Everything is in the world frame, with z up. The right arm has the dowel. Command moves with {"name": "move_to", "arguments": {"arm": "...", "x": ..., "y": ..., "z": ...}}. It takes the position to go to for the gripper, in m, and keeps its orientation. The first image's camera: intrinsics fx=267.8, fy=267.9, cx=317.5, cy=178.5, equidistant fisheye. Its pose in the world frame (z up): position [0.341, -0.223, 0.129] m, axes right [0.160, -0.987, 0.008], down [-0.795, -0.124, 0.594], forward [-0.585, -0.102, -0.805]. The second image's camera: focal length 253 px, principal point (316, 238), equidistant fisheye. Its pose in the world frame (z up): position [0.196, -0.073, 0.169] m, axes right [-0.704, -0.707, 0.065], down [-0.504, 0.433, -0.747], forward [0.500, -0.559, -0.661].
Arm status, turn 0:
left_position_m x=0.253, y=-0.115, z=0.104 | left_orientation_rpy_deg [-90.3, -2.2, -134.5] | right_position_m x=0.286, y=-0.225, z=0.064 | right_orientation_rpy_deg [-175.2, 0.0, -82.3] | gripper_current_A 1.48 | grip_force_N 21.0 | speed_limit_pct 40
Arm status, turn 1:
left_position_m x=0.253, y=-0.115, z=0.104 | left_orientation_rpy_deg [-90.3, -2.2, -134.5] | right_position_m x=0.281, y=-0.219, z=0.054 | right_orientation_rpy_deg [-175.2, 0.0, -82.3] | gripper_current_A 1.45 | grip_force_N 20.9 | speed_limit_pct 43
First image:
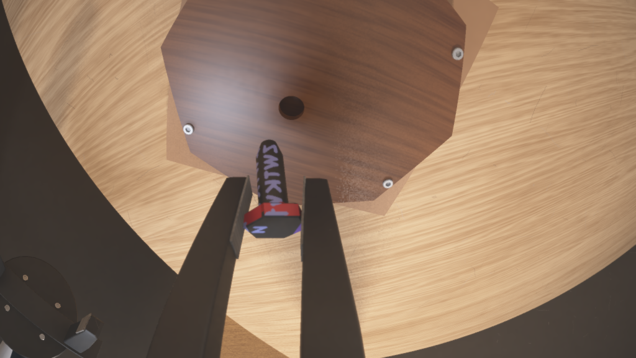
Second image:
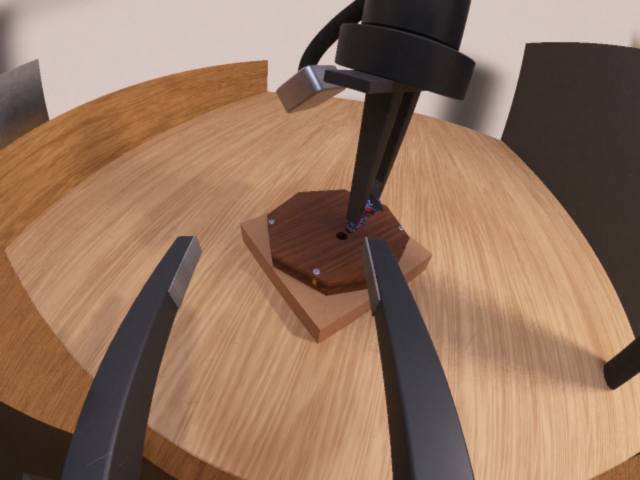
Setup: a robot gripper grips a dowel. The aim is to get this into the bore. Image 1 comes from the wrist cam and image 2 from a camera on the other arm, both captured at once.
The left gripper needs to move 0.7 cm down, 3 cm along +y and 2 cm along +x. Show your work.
Now at x=0.253, y=-0.115, z=0.104
Move by x=0.020, y=0.030, z=-0.007
x: 0.253 + 0.020 = 0.273
y: -0.115 + 0.030 = -0.085
z: 0.104 - 0.007 = 0.097
Final answer: {"name": "move_to", "arguments": {"arm": "left", "x": 0.273, "y": -0.085, "z": 0.097}}
